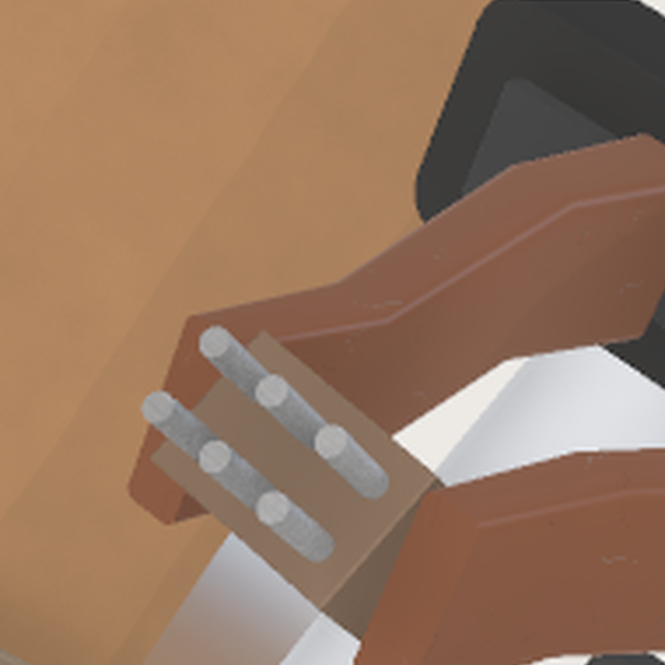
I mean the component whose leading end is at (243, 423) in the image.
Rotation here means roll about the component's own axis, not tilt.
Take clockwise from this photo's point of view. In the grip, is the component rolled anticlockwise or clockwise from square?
Clockwise
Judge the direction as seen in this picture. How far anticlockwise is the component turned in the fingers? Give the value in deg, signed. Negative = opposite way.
-3
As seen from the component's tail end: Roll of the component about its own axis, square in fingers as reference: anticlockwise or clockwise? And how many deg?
Anticlockwise, 3°
